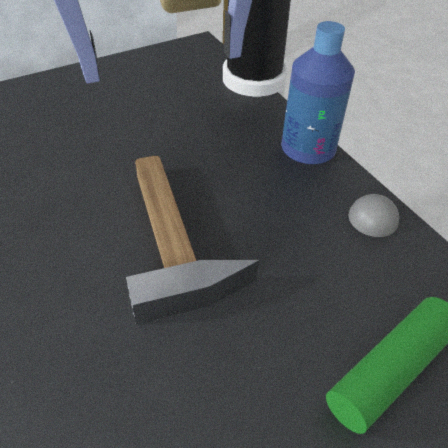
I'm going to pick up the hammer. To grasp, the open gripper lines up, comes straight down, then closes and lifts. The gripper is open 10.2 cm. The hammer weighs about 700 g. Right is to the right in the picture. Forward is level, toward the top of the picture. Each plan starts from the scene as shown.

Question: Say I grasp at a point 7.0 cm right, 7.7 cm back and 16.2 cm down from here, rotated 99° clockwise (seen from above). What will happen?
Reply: It swings in the fingers, since they grip too far from its center of mass.

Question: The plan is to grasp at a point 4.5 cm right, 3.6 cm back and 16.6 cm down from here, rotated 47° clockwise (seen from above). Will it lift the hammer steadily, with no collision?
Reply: No

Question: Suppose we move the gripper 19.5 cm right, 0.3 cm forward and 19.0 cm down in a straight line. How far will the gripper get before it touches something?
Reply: About 22.0 cm
